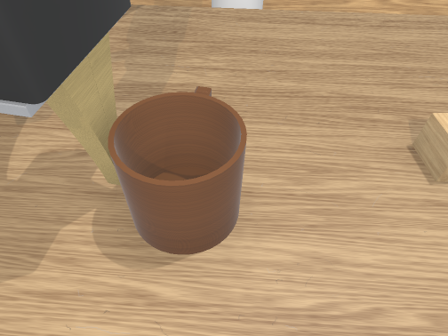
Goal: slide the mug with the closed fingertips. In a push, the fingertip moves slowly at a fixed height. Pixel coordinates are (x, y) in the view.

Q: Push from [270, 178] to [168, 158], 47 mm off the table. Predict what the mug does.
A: It slides along with almost no turn.
